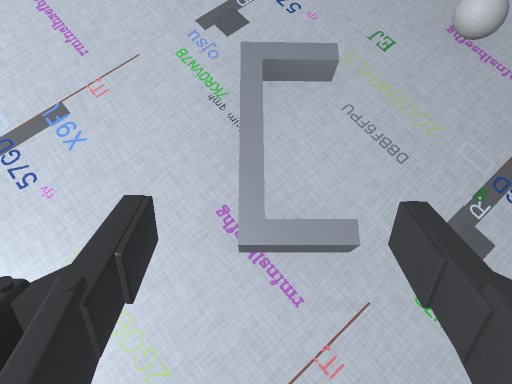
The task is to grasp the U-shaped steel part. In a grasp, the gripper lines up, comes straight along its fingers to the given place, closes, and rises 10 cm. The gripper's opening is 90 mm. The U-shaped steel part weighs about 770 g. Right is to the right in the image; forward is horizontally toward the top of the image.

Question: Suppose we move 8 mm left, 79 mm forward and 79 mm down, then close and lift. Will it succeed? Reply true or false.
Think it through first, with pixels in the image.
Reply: Open fingertips: (185, 137) and (318, 141)
Their height above the table: 17 mm
Way in: clear.
The fingers overlap it by 23 mm from their tips.
Width at the pads: 16 mm
Once gripped, the pads press on it head-on.
Weight: about 770 g
Center of mass: (273, 140)
The pads can hold that.
Answer: true

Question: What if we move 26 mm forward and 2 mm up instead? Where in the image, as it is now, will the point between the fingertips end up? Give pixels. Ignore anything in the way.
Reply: (274, 156)

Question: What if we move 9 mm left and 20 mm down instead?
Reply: (251, 233)

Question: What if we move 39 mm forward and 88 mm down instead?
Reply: (263, 199)

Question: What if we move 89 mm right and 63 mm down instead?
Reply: (424, 252)
